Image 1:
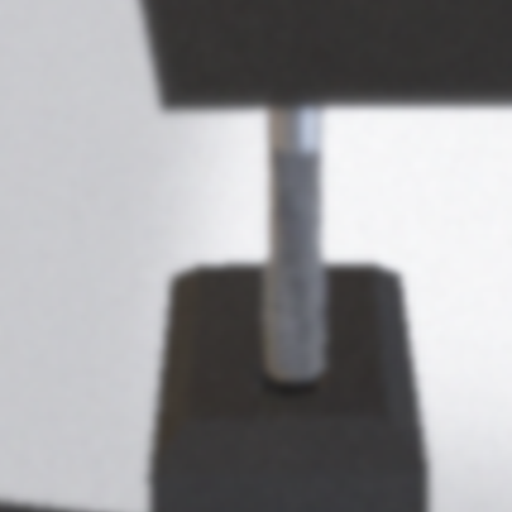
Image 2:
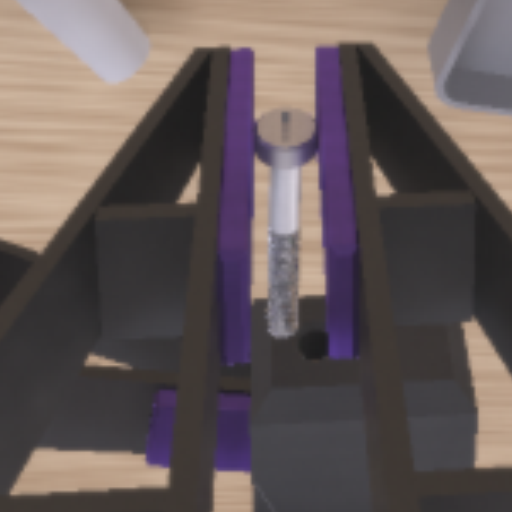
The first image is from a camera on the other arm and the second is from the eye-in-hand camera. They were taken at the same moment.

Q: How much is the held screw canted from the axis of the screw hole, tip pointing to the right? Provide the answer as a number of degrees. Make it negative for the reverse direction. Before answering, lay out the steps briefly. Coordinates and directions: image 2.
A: Tip at [282, 325]
20 mm back along its center line: [285, 158]
If it were straight, that would be at [279, 157]
The difference has a component of 6.3 px to the right
At about 11.32 px/mm, that's 6.3 / 11.32 = 0.6 mm
Its rear end leans asin(0.6 / 20) = 2° that way, so its tip points to the left
Answer: -2
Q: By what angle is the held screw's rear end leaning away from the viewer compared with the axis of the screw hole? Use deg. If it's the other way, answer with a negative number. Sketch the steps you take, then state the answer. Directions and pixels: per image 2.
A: If it were straight, the held screw would be seen about 42° from end-on
It's seen about 42° from end-on
Its rear end leans 42 - 42 = 0°
Answer: 0
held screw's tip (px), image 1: [295, 365]
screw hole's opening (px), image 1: [289, 373]
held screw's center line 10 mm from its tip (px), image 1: [295, 189]
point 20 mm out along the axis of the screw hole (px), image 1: [285, 25]
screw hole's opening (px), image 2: [315, 340]
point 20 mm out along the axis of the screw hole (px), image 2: [314, 175]
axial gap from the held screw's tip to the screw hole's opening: 2.4 mm
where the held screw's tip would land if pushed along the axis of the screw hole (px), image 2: [282, 344]
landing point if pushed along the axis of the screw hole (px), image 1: [295, 405]
